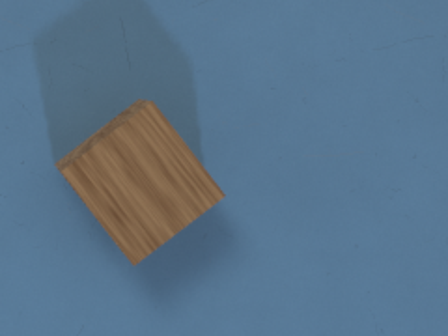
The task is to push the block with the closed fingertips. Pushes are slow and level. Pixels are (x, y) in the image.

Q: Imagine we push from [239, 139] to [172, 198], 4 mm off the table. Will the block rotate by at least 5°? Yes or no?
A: Yes
